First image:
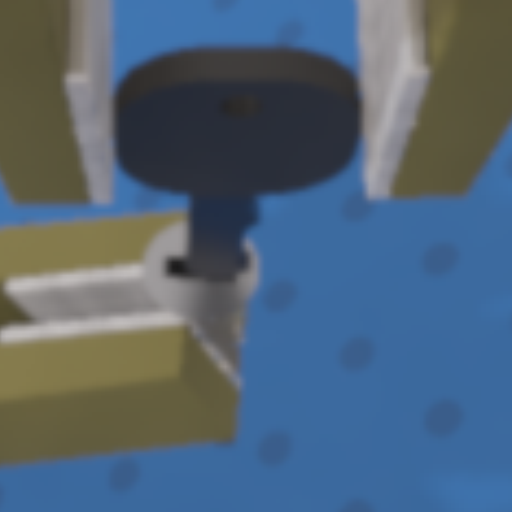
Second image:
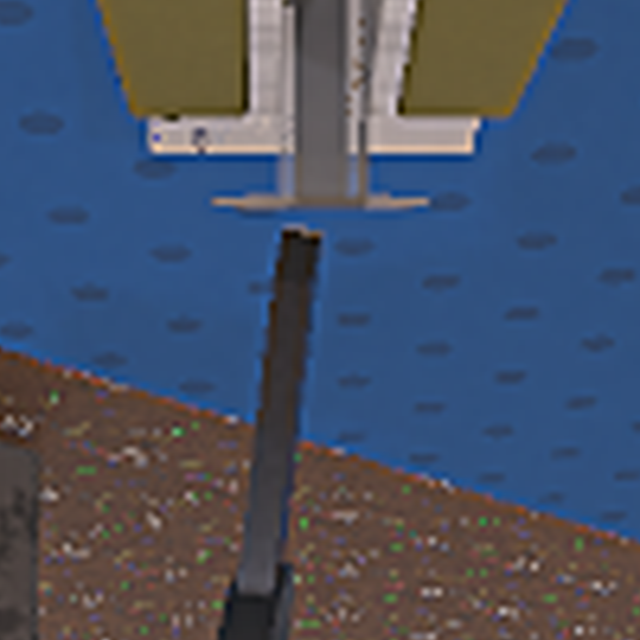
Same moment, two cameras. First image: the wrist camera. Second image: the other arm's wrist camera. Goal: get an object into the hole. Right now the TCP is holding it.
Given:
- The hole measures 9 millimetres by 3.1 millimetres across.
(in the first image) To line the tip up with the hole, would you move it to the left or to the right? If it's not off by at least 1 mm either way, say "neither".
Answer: left

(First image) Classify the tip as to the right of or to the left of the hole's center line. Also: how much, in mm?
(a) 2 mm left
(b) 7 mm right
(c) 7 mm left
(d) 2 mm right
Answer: d

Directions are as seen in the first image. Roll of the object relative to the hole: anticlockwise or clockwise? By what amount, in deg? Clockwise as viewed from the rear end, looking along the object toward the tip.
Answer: anticlockwise, 6°

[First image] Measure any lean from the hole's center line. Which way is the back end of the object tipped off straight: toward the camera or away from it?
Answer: The back end is tipped toward the camera.

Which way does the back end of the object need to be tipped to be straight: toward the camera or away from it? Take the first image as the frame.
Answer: The back end needs to be tipped away from the camera.

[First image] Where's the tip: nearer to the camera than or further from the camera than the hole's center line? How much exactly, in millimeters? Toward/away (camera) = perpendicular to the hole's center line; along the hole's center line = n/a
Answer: nearer, 1 mm

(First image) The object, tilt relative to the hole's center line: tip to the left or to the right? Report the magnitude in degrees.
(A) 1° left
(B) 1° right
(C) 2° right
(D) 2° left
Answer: D
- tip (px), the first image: (218, 270)
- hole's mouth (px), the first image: (200, 269)
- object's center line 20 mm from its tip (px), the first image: (227, 198)
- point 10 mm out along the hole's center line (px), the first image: (201, 226)
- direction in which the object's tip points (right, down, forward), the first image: [-0.05, 0.28, 0.96]
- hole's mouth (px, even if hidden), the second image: (320, 201)
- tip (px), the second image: (303, 230)
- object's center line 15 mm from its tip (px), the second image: (276, 450)
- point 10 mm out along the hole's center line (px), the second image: (319, 354)
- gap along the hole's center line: 2 mm
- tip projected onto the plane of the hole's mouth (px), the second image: (303, 199)
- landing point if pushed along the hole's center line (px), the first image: (218, 278)
